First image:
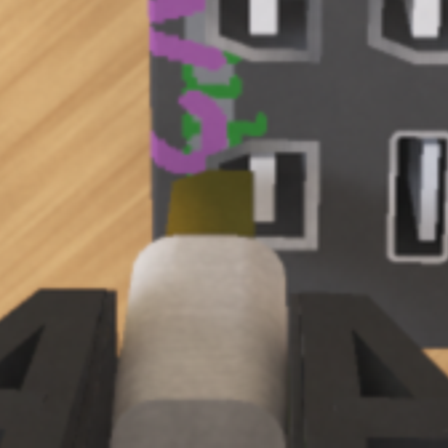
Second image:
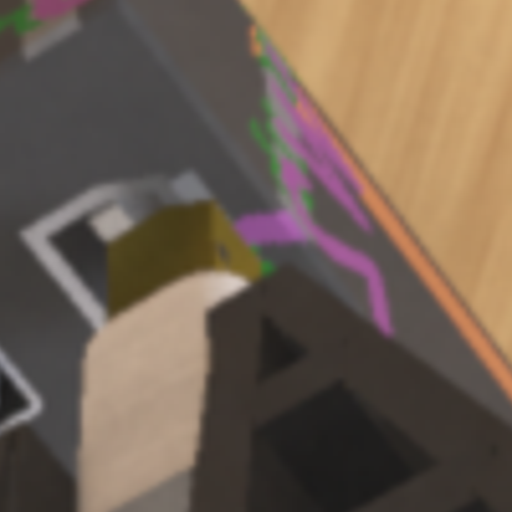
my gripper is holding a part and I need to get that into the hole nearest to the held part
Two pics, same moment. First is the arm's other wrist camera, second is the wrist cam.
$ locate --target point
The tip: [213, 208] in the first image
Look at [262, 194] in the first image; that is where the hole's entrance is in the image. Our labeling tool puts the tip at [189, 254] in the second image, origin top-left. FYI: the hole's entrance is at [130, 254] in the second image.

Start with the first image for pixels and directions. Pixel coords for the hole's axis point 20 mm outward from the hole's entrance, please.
[259, 329]

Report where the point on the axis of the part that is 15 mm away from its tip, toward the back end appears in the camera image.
[207, 312]

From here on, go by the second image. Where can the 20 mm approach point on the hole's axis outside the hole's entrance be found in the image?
[132, 427]

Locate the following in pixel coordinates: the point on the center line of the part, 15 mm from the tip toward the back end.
[192, 384]

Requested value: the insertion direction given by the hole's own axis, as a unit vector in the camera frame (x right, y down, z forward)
[0.00, -0.36, 0.93]

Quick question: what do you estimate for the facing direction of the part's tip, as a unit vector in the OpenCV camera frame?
[0.02, -0.36, 0.93]

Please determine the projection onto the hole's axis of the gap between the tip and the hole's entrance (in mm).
3.5 mm

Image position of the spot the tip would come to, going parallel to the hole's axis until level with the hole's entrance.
[188, 227]

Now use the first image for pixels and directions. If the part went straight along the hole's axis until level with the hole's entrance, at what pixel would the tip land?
[215, 188]

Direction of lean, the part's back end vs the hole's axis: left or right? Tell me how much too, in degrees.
right, 1°

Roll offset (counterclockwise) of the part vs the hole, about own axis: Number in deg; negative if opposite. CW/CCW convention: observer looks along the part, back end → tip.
0

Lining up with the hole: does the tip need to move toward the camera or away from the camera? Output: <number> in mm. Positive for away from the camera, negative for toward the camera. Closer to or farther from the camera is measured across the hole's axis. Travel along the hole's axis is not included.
0.3

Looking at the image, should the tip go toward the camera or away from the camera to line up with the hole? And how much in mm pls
away, 0.3 mm

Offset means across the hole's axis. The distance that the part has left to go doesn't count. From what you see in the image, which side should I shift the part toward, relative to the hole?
The right
